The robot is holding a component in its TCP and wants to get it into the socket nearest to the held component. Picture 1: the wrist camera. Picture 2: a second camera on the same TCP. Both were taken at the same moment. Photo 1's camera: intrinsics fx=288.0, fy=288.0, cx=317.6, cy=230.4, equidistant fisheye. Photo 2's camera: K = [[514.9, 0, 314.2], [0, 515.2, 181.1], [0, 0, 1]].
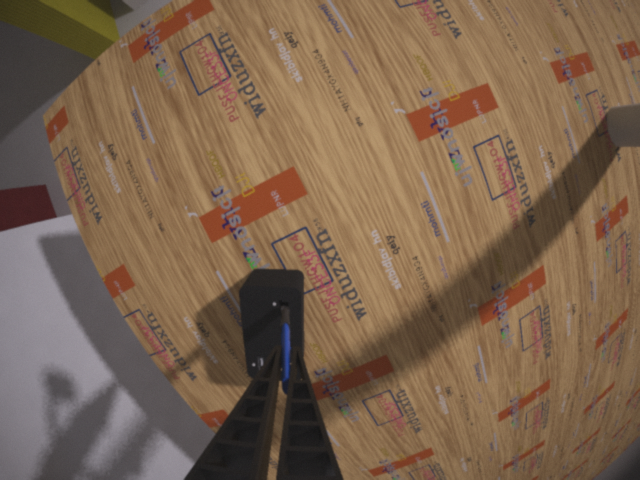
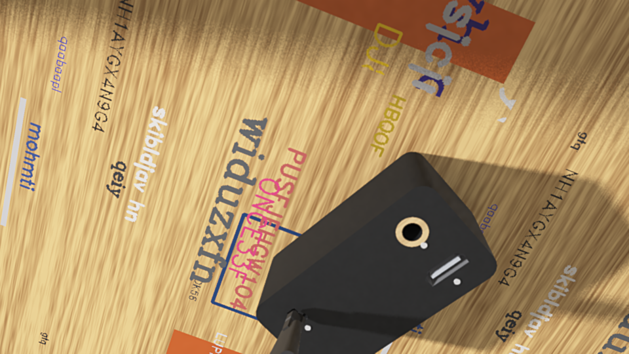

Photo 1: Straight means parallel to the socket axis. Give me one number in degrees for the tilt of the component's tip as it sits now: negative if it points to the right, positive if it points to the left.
+6.3°
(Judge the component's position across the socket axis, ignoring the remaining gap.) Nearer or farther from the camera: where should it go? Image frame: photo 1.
nearer
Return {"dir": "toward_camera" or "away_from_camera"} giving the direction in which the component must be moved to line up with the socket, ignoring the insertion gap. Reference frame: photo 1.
{"dir": "toward_camera"}
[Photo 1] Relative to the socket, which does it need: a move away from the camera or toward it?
toward
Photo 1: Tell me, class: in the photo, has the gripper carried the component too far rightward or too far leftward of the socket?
It has carried it too far rightward.
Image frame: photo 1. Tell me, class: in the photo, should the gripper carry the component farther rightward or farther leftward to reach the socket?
It should carry it farther leftward.
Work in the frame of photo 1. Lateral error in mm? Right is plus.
1.6 mm
